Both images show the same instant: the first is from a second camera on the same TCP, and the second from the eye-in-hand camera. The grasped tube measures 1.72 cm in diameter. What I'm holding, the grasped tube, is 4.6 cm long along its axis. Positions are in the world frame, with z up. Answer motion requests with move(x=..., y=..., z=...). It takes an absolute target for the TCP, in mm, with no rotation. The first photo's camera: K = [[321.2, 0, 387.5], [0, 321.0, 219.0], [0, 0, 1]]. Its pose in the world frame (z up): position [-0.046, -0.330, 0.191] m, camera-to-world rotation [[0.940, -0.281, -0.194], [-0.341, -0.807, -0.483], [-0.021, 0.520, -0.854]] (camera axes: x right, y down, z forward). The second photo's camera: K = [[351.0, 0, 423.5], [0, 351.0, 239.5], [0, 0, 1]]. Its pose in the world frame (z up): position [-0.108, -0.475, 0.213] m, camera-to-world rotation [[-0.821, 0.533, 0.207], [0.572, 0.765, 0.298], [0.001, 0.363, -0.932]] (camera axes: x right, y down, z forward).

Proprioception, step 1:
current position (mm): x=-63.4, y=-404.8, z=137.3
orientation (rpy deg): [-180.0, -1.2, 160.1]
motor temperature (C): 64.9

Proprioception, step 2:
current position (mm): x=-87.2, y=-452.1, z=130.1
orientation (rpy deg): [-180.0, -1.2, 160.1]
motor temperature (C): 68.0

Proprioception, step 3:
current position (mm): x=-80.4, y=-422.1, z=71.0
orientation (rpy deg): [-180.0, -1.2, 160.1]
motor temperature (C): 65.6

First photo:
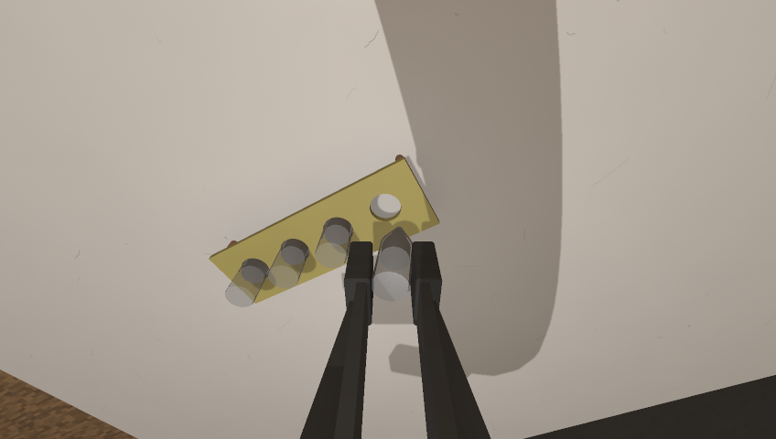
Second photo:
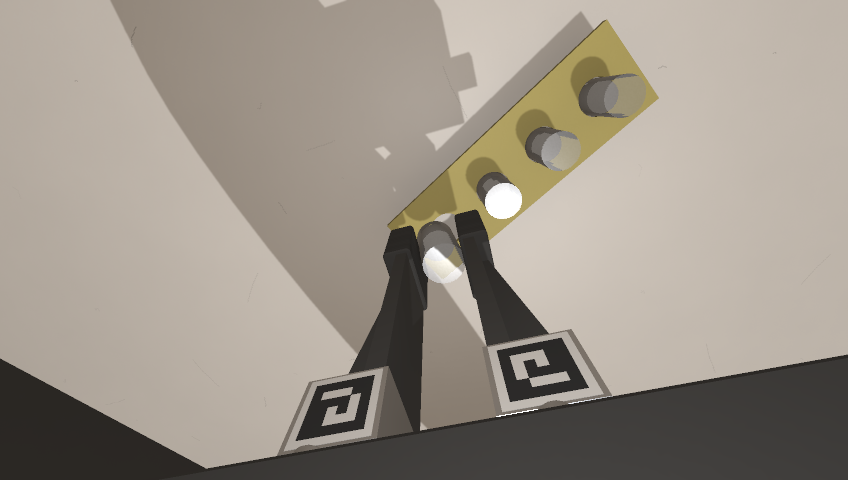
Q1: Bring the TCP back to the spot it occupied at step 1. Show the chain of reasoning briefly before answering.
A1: Now at x=-80.4, y=-422.1, z=71.0
Move by x=17.0, y=17.3, z=66.3
x: -80.4 + 17.0 = -63.4
y: -422.1 + 17.3 = -404.8
z: 71.0 + 66.3 = 137.3
Answer: move(x=-63.4, y=-404.8, z=137.3)
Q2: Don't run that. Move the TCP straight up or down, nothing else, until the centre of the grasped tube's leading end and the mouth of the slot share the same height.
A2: move(x=-80.4, y=-422.1, z=58.7)
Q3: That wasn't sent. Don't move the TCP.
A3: move(x=-80.4, y=-422.1, z=71.0)
